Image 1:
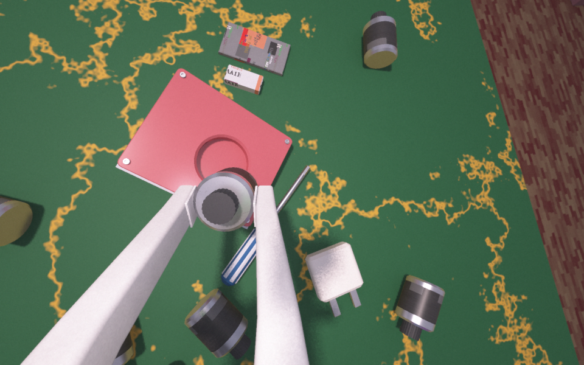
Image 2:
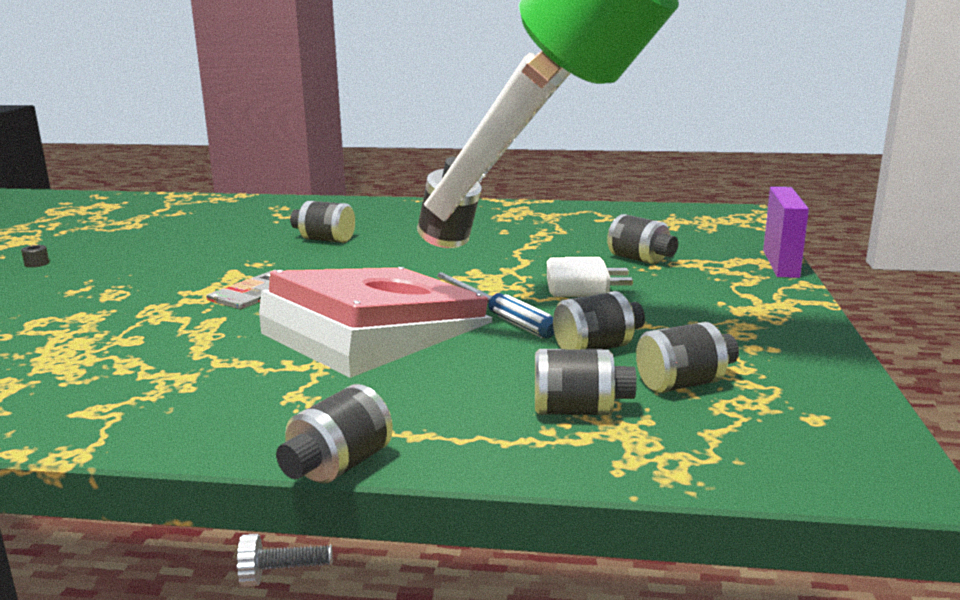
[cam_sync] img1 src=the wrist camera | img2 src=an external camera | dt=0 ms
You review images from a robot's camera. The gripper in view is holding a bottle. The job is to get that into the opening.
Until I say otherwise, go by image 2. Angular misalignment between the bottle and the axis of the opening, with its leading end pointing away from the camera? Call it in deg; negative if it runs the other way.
21
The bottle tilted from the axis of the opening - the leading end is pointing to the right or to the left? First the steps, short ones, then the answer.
Leading end at (442, 235)
10 mm back along its center line: (445, 222)
If it were straight, that would be at (444, 220)
The difference has a component of 1.0 px to the right
At about 1.53 px/mm, that's 1.0 / 1.53 = 0.7 mm
Its tail end leans asin(0.7 / 10) = 4° that way, so its leading end points to the left
Answer: left
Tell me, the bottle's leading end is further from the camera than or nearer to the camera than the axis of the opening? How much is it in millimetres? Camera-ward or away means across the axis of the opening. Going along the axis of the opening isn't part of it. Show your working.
Leading end at (442, 235), opening at (398, 285)
Gap along the axis ≈ 38.6 mm
Pushed straight in, it lands at (434, 292)
Its miss has a component of 1.6 px nearer to the camera
Scale that way ≈ 0.3 px/mm
Offset = 1.6 / 0.3 = 5.3 mm
Answer: nearer, 5.3 mm
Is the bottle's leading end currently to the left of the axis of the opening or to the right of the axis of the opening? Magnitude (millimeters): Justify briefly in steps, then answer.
Leading end at (442, 235), opening at (398, 285)
Gap along the axis ≈ 38.6 mm
Pushed straight in, it lands at (434, 292)
Its miss has a component of 37.0 px to the right
Scale that way ≈ 1.5 px/mm
Offset = 37.0 / 1.5 = 24.7 mm
Answer: right, 24.7 mm
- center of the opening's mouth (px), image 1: (223, 162)
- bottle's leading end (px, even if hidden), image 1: (235, 190)
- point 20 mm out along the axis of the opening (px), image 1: (227, 159)
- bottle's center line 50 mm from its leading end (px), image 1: (219, 207)
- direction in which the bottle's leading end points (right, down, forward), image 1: [-0.06, -0.15, 0.99]
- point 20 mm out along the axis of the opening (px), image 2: (402, 256)
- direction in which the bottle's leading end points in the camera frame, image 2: [-0.22, 0.81, 0.54]
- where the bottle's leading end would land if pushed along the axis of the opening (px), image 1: (227, 191)
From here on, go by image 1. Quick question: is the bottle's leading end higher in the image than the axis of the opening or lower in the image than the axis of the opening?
lower
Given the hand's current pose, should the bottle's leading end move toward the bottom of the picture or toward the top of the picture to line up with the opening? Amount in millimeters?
up, 25.1 mm
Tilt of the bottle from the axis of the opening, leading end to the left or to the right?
right
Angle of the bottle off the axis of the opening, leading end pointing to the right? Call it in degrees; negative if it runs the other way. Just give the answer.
19
